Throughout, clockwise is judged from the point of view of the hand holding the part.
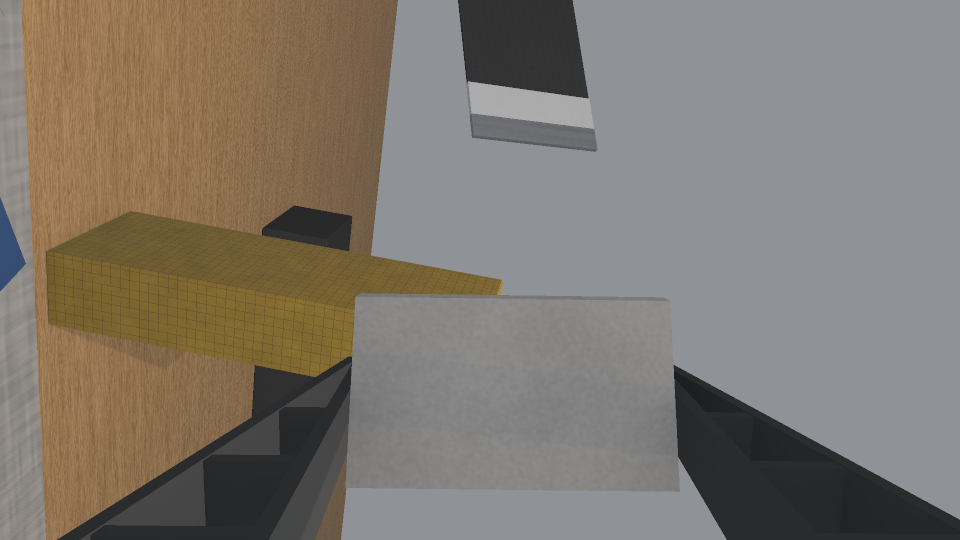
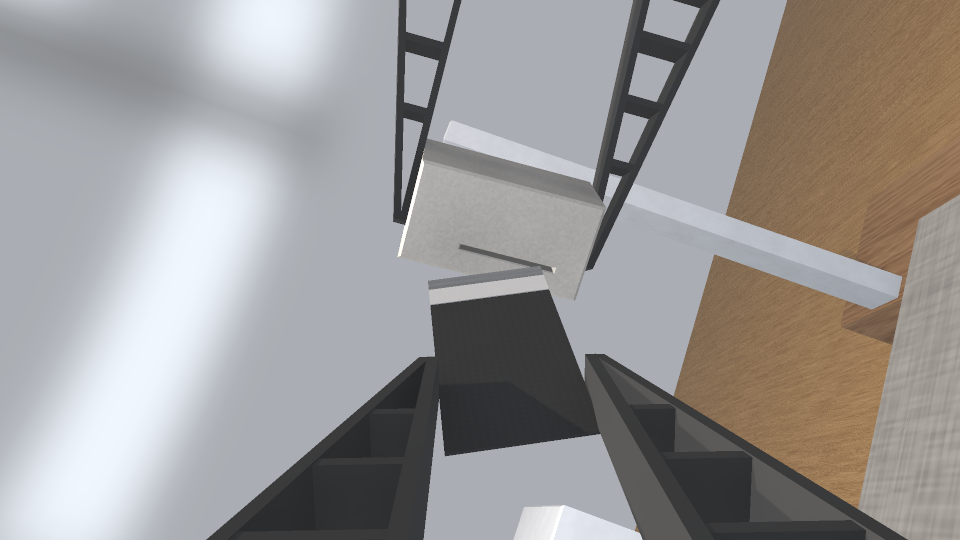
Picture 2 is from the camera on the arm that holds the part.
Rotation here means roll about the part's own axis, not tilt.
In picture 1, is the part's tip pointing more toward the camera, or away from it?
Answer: Toward
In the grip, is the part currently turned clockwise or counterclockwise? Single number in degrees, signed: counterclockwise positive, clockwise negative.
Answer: 4.9
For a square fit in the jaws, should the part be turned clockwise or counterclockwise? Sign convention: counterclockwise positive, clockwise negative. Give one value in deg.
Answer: -4.9
